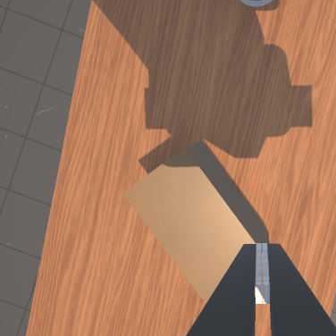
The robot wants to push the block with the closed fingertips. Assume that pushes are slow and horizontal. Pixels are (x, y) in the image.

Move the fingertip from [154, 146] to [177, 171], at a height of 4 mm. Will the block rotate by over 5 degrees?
No.
